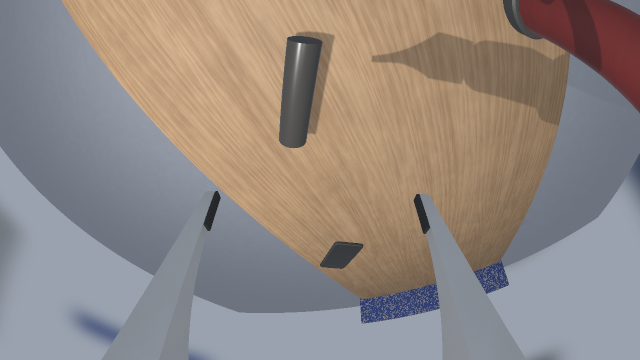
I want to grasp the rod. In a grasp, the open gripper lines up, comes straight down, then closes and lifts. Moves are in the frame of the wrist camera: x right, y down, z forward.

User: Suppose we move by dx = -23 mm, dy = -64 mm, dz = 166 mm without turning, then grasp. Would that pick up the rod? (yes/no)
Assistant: yes

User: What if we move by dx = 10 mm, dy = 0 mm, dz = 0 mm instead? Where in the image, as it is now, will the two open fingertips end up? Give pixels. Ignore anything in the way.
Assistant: (237, 194) and (431, 196)

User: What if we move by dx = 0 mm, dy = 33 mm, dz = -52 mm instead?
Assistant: (166, 301) and (465, 304)

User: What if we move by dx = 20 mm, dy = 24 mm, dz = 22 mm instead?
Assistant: (267, 232) and (427, 231)

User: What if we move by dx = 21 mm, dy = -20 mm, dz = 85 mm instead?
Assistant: (284, 164) and (398, 166)
